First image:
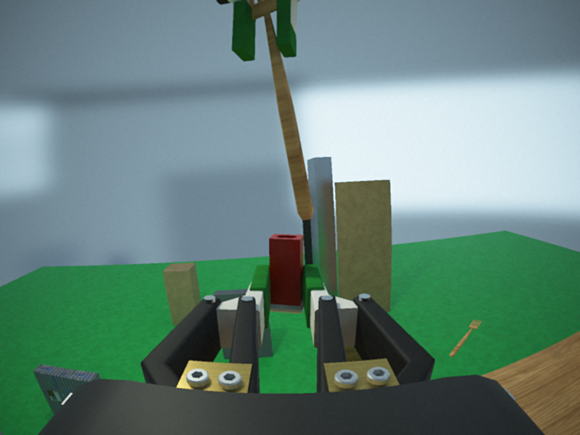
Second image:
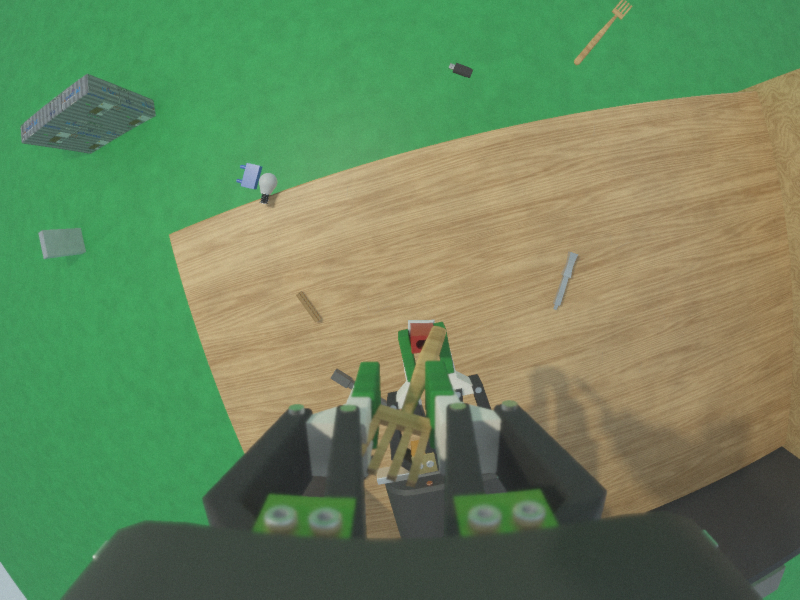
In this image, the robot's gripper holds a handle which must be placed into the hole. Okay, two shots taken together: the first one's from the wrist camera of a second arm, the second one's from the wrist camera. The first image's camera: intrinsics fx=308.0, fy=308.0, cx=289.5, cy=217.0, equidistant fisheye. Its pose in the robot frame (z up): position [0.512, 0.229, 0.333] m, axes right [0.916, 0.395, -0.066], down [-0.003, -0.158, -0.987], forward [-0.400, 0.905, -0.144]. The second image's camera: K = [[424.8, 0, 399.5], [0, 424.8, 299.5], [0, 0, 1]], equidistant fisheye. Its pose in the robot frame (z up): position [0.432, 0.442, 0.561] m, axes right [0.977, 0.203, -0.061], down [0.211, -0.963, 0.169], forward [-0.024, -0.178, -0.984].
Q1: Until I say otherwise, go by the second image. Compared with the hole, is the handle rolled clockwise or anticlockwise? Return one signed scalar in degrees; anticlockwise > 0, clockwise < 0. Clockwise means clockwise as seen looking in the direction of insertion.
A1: -14.8
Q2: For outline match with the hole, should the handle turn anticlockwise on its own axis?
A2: yes
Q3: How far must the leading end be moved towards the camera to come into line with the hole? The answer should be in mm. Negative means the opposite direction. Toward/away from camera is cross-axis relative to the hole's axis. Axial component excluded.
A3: -8.8
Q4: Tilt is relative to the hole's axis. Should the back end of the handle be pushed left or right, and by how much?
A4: Right, 10.1°
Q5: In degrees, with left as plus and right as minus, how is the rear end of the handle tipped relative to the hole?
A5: +10.1°
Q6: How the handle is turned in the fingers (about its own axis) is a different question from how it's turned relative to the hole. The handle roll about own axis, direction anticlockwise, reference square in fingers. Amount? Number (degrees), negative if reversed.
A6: -14.8
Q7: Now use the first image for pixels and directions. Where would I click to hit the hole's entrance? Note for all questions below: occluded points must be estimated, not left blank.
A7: (286, 236)
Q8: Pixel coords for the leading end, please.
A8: (306, 219)
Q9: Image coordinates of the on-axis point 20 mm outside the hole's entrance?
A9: (286, 197)
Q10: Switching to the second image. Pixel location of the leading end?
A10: (439, 329)
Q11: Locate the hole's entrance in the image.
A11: (424, 344)
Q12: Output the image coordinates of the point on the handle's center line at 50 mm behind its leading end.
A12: (430, 352)
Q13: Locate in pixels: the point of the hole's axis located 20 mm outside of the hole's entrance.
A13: (426, 353)
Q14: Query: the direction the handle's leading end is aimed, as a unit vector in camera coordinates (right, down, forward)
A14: [0.18, -0.17, 0.97]
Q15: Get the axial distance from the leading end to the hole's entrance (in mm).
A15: 7.4 mm
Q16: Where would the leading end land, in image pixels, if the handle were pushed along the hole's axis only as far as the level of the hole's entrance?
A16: (438, 326)
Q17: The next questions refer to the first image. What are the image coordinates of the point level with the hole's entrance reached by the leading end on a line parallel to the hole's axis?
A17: (306, 232)
